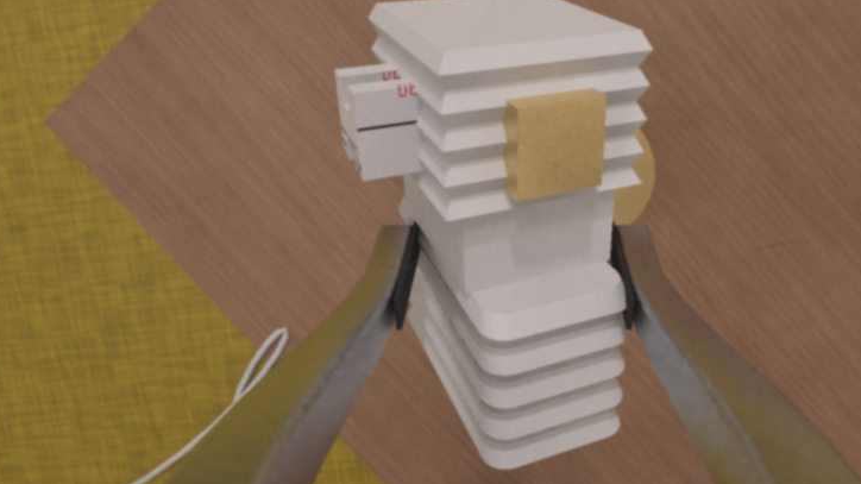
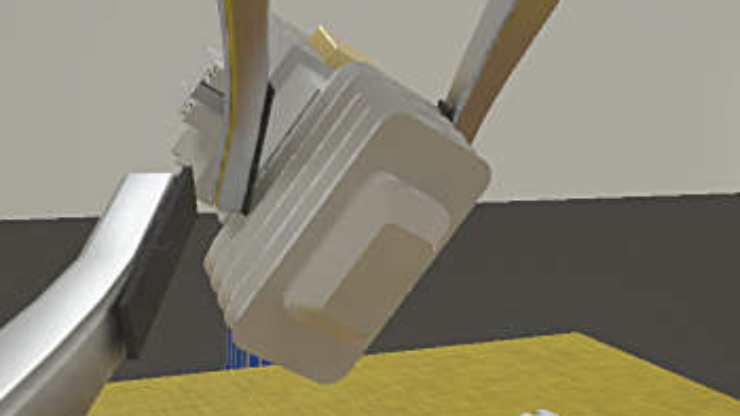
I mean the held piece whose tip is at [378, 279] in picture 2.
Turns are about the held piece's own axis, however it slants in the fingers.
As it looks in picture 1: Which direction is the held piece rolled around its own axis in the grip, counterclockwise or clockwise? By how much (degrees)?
24° counterclockwise
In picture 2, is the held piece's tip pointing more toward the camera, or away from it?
Toward
